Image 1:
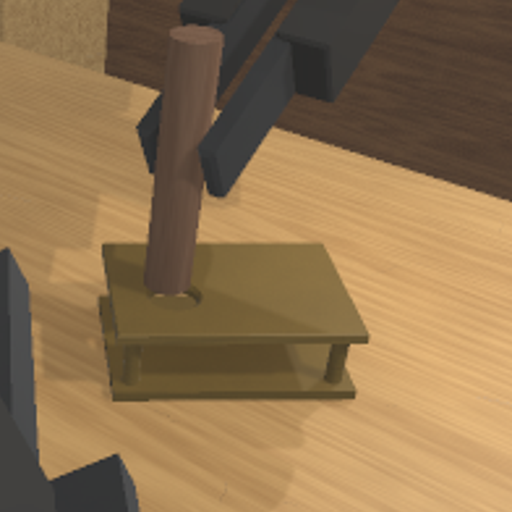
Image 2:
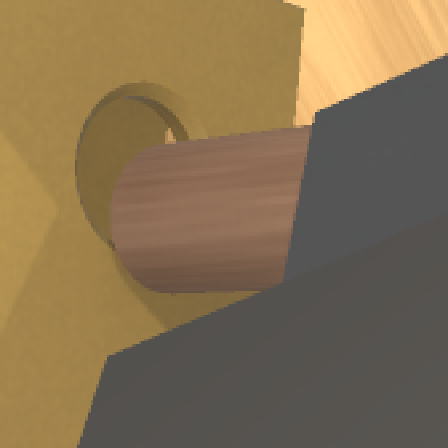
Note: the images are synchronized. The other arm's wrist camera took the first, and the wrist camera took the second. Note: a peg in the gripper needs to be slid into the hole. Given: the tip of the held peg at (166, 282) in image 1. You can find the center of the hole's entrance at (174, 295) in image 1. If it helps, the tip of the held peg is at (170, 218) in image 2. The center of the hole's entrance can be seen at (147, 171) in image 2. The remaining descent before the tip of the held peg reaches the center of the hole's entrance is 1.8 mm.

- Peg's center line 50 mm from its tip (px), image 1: (185, 123)
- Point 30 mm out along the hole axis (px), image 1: (184, 203)
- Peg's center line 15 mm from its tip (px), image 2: (285, 208)
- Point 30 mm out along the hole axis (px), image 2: (393, 147)
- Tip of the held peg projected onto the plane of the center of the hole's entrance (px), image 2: (157, 219)
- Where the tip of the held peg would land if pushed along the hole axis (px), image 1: (166, 287)
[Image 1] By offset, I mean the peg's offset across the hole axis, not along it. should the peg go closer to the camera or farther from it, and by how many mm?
closer to the camera, 3.8 mm
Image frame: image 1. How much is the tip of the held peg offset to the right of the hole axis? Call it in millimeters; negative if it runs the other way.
-2.5
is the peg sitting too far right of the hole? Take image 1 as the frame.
no
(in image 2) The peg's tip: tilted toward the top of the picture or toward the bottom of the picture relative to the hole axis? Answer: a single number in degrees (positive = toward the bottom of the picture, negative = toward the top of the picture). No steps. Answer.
1
